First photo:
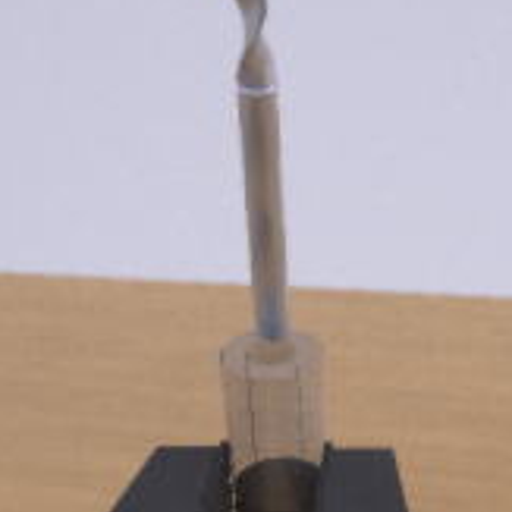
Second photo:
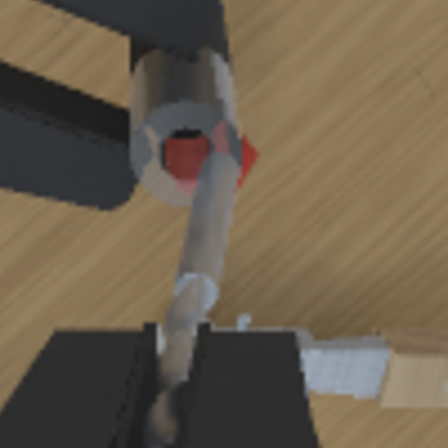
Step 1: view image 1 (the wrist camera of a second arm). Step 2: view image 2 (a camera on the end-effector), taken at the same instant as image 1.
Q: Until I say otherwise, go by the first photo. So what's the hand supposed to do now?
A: Tilt the held drill bit's tail end 7.0° away from the camera, pivoting on its leading end. Shift the held drill bit 0.32 cm towards the camera. Then push it straight in.
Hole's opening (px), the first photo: (271, 352)
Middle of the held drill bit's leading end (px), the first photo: (272, 333)
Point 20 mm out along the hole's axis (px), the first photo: (256, 155)
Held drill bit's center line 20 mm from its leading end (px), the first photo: (261, 150)
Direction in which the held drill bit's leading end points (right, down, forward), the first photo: [-0.01, 0.72, 0.69]
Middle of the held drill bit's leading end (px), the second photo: (220, 169)
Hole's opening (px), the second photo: (186, 155)
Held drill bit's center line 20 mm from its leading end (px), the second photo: (201, 260)
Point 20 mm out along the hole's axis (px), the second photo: (194, 252)
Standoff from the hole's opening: 0.03 cm
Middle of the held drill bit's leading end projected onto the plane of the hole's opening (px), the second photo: (220, 167)
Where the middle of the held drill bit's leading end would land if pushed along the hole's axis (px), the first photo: (273, 335)

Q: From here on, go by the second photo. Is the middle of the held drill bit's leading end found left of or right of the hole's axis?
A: Right

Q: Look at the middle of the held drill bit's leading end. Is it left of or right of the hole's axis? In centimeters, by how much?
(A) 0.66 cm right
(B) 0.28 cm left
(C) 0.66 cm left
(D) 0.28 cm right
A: D

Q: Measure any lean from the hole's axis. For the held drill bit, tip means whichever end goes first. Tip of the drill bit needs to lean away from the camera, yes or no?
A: No

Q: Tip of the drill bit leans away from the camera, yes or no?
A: Yes
